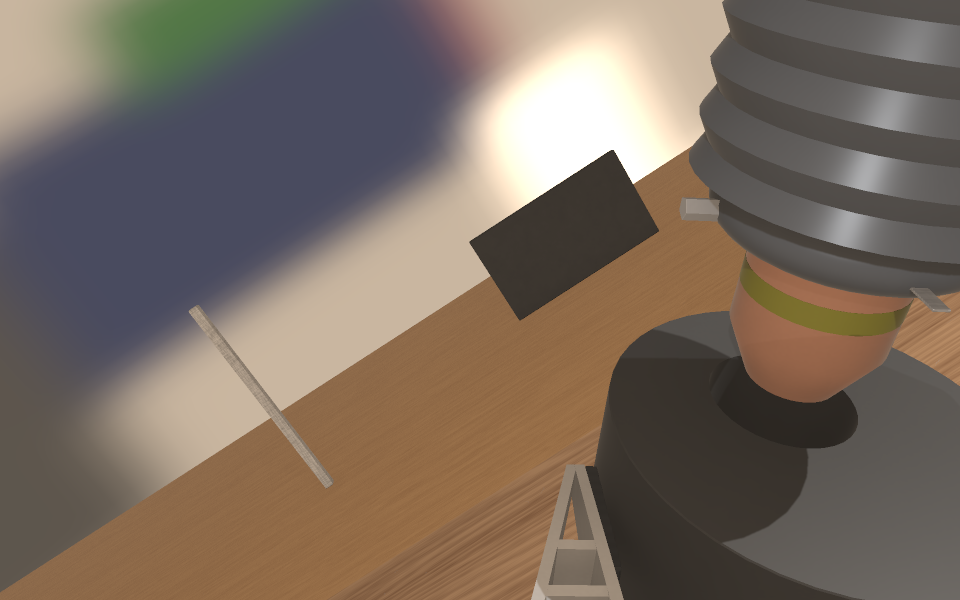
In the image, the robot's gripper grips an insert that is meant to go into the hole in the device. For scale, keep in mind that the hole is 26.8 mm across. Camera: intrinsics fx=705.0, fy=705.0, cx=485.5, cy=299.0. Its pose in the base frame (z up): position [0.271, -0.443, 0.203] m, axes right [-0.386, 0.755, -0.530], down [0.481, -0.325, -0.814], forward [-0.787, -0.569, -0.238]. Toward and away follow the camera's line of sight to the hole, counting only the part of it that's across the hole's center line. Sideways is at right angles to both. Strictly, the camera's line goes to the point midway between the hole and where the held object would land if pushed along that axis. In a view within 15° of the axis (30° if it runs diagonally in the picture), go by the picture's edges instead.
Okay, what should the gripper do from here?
It's lined up and straight, so guide it straight in.
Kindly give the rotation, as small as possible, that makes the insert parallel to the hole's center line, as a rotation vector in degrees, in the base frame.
[0, 0, 0]
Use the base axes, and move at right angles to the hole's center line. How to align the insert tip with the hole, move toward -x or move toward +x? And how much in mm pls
0 mm
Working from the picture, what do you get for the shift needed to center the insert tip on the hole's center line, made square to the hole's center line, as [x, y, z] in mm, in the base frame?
[0.1, 0.1, -0.1]
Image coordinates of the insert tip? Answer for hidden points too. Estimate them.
[789, 373]
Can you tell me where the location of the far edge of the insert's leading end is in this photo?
[797, 352]
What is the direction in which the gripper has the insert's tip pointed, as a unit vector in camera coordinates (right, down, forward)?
[-0.05, 0.84, 0.54]
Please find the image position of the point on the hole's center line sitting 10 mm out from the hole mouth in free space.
[797, 355]
